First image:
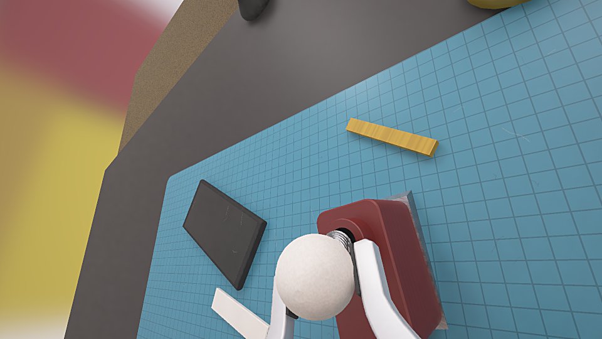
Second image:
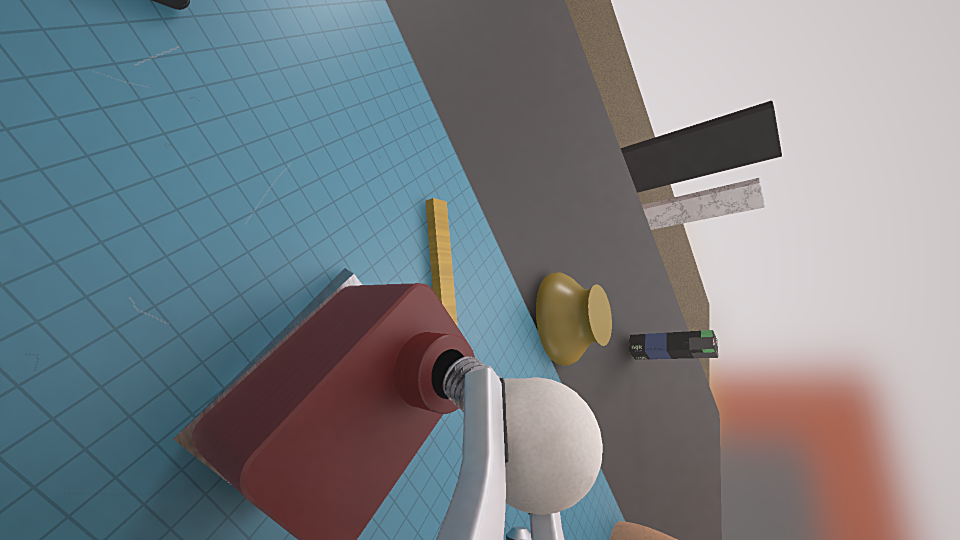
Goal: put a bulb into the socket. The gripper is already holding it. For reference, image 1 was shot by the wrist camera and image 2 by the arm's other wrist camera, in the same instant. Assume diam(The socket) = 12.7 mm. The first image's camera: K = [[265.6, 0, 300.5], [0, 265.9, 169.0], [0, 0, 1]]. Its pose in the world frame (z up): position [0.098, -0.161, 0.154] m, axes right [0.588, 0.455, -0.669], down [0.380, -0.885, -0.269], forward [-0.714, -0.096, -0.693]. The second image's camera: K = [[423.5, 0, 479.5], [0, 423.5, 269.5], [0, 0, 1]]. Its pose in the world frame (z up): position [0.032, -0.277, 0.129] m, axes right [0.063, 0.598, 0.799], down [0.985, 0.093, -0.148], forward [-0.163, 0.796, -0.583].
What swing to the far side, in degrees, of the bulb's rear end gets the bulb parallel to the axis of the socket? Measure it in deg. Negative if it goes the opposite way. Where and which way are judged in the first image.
13
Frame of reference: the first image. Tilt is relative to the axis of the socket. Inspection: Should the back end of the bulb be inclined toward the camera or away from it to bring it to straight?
The back end should be inclined 13° away from the camera.
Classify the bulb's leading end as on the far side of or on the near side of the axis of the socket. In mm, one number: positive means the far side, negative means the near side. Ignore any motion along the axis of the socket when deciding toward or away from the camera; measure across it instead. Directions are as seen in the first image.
0
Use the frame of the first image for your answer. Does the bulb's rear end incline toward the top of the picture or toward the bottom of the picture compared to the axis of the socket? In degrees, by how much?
18° down
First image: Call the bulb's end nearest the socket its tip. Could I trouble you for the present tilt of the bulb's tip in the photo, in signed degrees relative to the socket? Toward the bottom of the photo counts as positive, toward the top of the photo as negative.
-18°
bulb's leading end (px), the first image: (337, 243)
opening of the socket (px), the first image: (342, 242)
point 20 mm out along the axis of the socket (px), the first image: (314, 247)
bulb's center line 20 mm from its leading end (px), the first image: (322, 265)
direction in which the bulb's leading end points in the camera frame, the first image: [0.39, -0.11, 0.91]
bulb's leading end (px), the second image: (461, 376)
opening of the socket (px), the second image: (450, 373)
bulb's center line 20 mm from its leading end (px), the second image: (514, 422)
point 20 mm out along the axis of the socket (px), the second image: (510, 385)
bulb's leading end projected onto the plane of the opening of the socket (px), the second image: (450, 374)
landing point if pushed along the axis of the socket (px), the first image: (343, 242)
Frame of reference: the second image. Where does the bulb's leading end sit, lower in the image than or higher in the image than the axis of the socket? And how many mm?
0 mm
